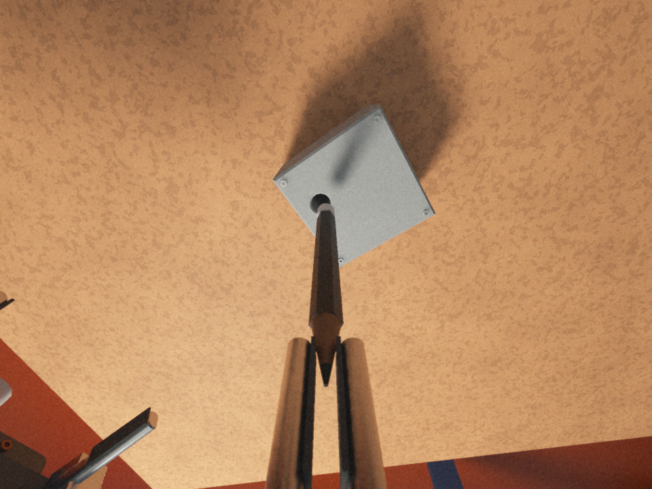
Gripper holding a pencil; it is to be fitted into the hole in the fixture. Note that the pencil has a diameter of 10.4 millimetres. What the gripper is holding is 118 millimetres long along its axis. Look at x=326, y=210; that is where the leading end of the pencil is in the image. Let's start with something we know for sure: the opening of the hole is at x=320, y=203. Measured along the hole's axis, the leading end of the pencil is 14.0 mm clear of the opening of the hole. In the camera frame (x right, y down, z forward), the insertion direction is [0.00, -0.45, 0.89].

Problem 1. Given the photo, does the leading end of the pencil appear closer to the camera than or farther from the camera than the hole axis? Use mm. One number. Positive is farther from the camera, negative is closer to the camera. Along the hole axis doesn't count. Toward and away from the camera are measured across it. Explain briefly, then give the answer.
Leading end at x=326, y=210, hole at x=320, y=203
Gap along the axis ≈ 14.0 mm
Pushed straight in, it lands at x=326, y=203
Its miss has a component of 0.2 px closer to the camera
Scale that way ≈ 1.46 px/mm
Offset = 0.2 / 1.46 = 0.1 mm
Final answer: -0.1

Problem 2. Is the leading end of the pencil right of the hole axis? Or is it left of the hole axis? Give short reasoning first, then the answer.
Leading end at x=326, y=210, hole at x=320, y=203
Gap along the axis ≈ 14.0 mm
Pushed straight in, it lands at x=326, y=203
Its miss has a component of 5.2 px right
Scale that way ≈ 1.52 px/mm
Offset = 5.2 / 1.52 = 3.4 mm
Final answer: right
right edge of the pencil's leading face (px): x=332, y=211
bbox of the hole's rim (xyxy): [311, 194, 330, 212]
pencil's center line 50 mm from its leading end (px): x=326, y=248
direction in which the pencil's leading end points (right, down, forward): [0.00, -0.45, 0.89]
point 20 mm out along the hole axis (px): x=320, y=214
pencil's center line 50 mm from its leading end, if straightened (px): x=326, y=248
